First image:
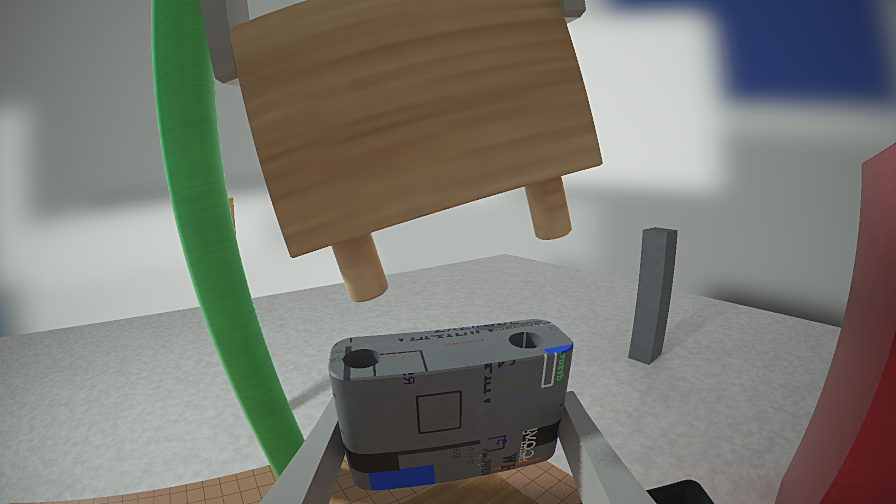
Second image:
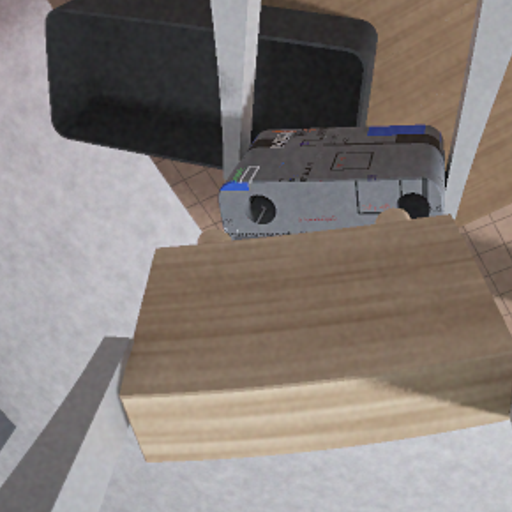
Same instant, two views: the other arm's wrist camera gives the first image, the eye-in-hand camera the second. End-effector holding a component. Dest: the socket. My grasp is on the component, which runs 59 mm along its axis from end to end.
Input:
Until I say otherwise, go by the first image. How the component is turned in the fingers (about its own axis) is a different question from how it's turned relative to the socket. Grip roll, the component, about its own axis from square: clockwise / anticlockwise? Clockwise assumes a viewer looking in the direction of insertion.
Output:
Anticlockwise
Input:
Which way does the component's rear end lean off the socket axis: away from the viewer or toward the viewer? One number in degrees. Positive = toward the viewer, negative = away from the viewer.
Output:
1
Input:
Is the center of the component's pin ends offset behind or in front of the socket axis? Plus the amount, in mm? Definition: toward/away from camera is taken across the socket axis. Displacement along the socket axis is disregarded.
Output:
In front, 5.7 mm
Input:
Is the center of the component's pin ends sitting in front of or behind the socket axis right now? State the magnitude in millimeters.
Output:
In front, 5.7 mm
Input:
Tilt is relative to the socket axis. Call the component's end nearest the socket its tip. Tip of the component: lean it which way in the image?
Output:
Left
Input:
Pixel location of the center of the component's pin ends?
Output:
(466, 263)
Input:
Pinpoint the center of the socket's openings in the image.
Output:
(447, 350)
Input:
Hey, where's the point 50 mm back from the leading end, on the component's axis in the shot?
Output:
(402, 34)
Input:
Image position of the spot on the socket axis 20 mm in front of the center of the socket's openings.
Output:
(446, 274)
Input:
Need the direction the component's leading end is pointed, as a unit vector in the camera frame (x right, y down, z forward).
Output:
[0.26, 0.93, 0.26]
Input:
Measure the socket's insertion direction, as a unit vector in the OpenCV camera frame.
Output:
[0.01, 0.97, 0.25]
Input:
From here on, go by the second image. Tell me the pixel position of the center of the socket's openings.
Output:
(334, 209)
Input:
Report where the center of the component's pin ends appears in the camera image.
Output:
(303, 233)
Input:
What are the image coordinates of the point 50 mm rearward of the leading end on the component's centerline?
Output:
(319, 379)
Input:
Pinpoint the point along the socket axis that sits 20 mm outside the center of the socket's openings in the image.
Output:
(321, 247)
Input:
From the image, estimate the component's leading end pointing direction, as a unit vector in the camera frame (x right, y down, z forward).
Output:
[-0.07, -0.35, 0.93]
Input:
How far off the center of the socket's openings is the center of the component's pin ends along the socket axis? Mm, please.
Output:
24.3 mm
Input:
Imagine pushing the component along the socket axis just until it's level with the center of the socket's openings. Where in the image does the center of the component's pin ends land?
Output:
(321, 188)
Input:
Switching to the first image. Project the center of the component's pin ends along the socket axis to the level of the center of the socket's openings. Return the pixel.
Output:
(465, 362)
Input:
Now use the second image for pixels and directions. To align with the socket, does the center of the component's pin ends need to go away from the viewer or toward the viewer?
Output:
Away
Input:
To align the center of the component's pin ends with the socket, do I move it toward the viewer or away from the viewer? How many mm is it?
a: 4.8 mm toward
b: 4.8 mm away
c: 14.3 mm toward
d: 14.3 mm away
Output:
b
